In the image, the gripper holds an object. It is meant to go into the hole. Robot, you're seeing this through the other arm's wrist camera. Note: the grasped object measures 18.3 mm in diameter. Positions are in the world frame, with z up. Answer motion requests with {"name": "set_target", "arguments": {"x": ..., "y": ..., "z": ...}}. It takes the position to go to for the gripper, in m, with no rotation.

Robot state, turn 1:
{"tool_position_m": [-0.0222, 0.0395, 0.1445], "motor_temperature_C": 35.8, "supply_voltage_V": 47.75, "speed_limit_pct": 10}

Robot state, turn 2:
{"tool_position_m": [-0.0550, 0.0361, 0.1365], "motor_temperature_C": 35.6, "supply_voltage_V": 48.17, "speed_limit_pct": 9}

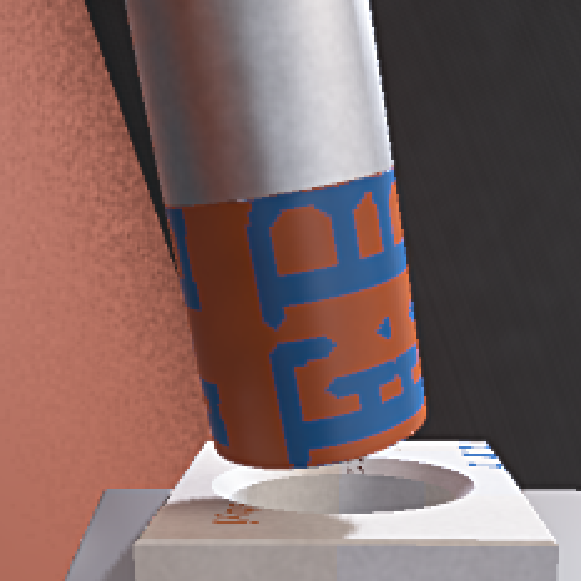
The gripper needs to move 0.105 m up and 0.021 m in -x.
{"name": "set_target", "arguments": {"x": -0.0760, "y": 0.0361, "z": 0.2415}}
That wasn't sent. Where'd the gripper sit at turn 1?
[-0.0222, 0.0395, 0.1445]
